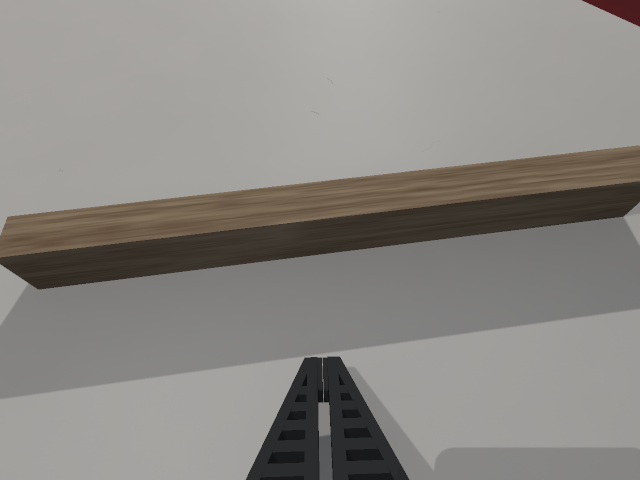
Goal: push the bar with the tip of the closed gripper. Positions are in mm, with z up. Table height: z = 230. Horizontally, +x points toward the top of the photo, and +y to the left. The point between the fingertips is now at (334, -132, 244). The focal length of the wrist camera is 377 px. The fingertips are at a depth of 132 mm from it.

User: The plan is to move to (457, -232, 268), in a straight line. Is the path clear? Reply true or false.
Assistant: false

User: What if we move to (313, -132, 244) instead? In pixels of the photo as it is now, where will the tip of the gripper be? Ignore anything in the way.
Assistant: (322, 428)
